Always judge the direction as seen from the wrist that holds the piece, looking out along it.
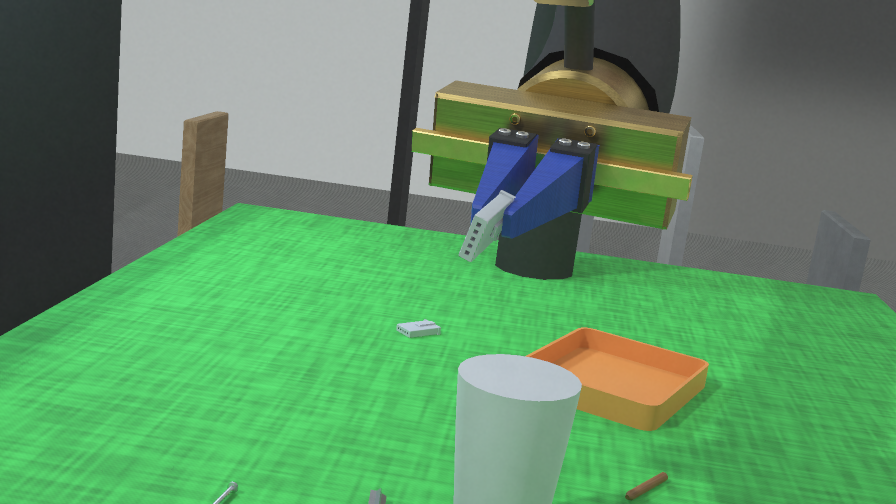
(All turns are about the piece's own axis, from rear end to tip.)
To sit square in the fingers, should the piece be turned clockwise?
Yes

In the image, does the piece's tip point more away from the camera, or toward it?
Toward

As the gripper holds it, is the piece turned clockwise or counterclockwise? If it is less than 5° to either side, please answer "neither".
Counterclockwise
